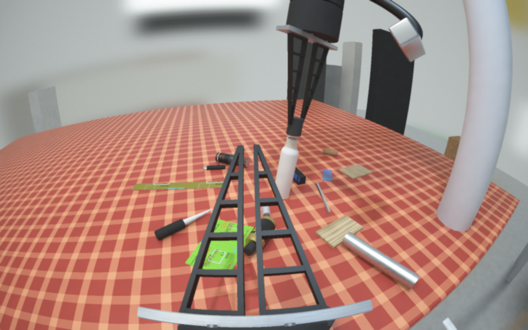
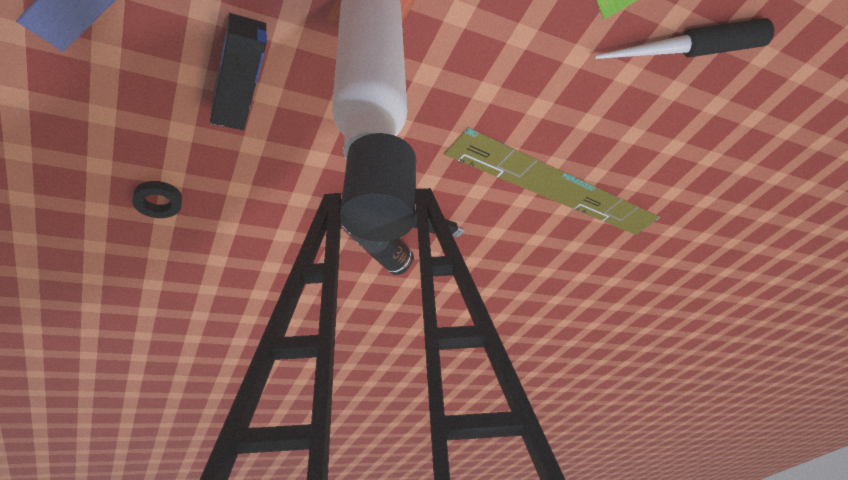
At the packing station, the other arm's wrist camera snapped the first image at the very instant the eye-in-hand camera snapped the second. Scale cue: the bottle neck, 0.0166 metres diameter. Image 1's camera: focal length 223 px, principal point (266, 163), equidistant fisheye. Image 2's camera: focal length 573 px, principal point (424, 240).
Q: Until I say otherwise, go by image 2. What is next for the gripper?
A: Tilt the held cap's back end 3 degrees to the right and 4 degrees nearer to the camera, pivoting on its leading end. Move the held cap 3.9 mm to the left and 3.5 mm further from the camera. Then push it straight on.
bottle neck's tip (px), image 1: (292, 138)
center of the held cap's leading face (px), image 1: (293, 134)
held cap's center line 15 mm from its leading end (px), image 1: (295, 124)
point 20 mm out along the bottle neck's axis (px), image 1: (295, 124)
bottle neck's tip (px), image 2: (369, 153)
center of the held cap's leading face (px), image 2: (381, 158)
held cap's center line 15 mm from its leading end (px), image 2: (379, 194)
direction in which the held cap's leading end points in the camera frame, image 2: [0.01, -0.79, 0.61]
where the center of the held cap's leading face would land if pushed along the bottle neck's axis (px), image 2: (381, 144)
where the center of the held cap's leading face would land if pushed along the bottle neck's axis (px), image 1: (292, 139)
